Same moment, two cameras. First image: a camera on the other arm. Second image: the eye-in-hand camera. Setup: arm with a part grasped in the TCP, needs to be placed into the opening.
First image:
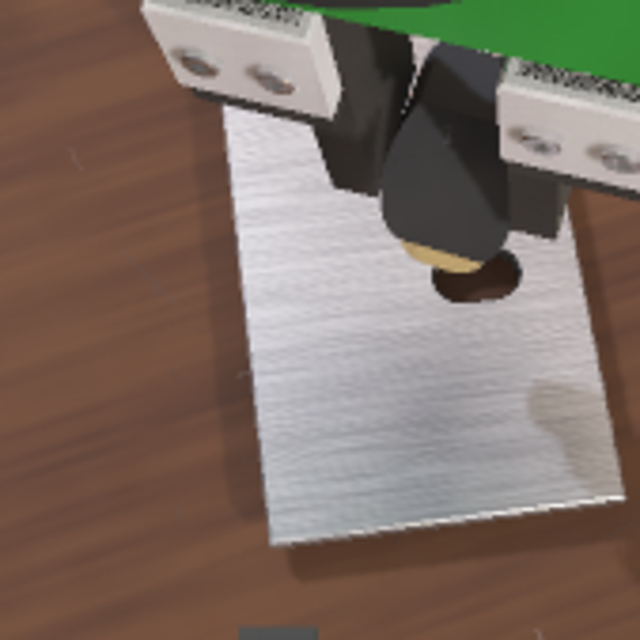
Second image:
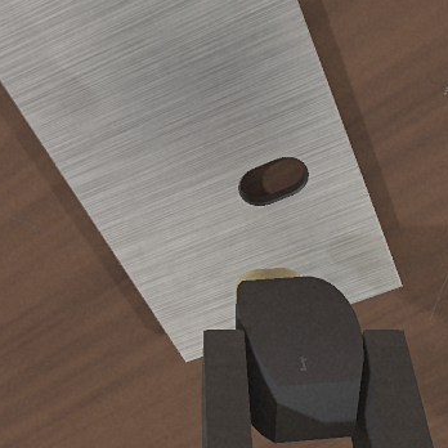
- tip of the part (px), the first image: [443, 246]
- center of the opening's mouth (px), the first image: [476, 274]
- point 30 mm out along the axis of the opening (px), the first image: [487, 173]
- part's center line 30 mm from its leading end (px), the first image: [474, 101]
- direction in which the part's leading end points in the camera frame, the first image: [-0.11, 0.48, 0.87]
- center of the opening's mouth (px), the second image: [273, 182]
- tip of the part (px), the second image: [268, 286]
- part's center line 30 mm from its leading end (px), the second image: [311, 397]
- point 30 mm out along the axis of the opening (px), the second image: [301, 283]
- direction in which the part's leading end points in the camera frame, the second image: [-0.10, -0.46, 0.88]
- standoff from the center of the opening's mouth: 21.4 mm
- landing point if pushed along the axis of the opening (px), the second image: [252, 215]
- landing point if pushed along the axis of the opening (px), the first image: [440, 312]
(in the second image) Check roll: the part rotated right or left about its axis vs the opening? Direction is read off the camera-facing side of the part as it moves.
right
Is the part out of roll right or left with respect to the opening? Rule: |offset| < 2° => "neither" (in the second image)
right
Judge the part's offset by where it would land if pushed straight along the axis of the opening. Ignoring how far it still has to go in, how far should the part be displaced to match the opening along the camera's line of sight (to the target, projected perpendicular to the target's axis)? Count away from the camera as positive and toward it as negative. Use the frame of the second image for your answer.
-6.7 mm
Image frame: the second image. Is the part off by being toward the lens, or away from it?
Away from the lens, 6.7 mm.
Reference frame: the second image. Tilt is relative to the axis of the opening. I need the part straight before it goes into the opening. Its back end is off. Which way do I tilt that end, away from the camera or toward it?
Away from the camera.
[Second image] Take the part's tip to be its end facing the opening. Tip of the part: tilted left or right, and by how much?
Left by 5°
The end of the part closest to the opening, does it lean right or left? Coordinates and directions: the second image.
It leans left.
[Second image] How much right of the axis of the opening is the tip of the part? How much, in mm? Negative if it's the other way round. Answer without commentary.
-5.5
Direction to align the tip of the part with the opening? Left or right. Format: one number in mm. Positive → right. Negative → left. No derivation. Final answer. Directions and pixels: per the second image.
5.5
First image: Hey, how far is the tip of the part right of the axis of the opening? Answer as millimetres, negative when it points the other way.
-5.1
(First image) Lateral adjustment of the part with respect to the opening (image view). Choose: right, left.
Right
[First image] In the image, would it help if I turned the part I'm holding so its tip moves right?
Yes
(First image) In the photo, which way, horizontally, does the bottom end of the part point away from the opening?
Left
